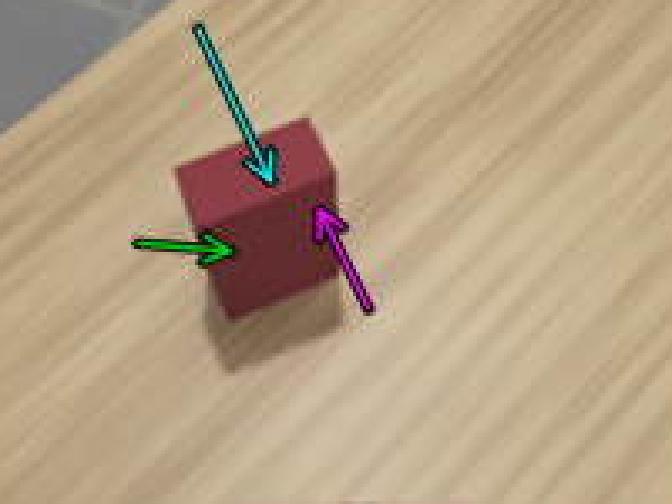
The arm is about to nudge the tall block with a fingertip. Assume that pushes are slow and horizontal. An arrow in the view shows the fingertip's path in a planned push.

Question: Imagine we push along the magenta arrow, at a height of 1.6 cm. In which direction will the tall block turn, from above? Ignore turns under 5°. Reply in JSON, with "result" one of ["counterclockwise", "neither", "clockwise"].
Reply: {"result": "counterclockwise"}

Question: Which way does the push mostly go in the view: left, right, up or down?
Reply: up

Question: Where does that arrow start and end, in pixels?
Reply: From (368, 309) to (319, 209)
